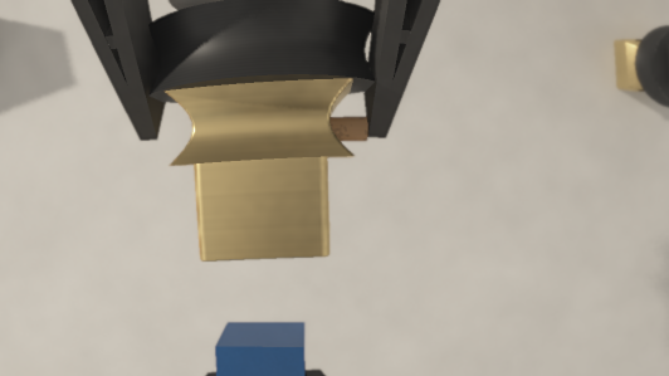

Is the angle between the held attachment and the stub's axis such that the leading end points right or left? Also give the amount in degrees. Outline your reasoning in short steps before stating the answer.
Leading end at (270, 249)
50 mm back along its center line: (260, 12)
If it were straight, that would be at (270, 12)
The difference has a component of 9.2 px left
At about 4.92 px/mm, that's 9.2 / 4.92 = 1.9 mm
Its back end leans asin(1.9 / 50) = 2° that way, so its leading end points right
So: Right, 2°
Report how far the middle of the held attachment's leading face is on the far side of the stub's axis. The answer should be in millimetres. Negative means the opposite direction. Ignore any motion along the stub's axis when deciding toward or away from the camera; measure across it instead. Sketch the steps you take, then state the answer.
Leading end at (270, 249), stub at (262, 333)
Gap along the axis ≈ 19.3 mm
Pushed straight on, it lands at (271, 337)
Its miss has a component of 4.7 px closer to the camera
Scale that way ≈ 1.35 px/mm
Offset = 4.7 / 1.35 = 3.5 mm
So: -3.5
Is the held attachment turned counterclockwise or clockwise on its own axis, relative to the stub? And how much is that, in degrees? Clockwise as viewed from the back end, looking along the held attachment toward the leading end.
Clockwise, 2°
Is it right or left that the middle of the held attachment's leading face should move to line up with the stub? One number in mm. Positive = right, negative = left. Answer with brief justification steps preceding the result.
Leading end at (270, 249), stub at (262, 333)
Gap along the axis ≈ 19.3 mm
Pushed straight on, it lands at (271, 337)
Its miss has a component of 8.8 px right
Scale that way ≈ 4.55 px/mm
Offset = 8.8 / 4.55 = 1.9 mm
So: -1.9
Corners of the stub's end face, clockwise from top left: (227, 322), (305, 321), (304, 346), (214, 346)
